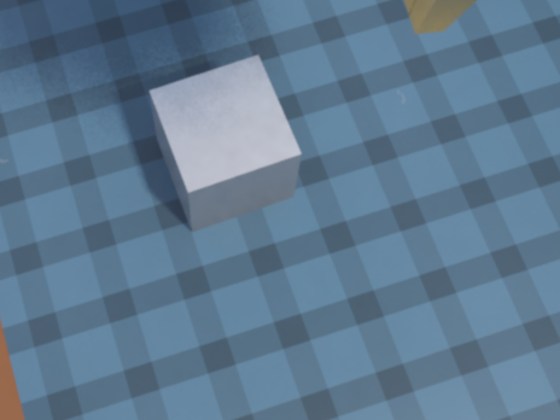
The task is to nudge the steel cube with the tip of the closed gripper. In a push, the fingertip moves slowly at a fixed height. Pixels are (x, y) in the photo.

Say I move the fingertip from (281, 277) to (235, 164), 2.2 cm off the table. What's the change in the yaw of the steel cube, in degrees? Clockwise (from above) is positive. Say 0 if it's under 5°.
0

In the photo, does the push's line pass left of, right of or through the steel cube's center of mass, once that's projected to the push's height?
Through it

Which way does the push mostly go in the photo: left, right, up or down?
up
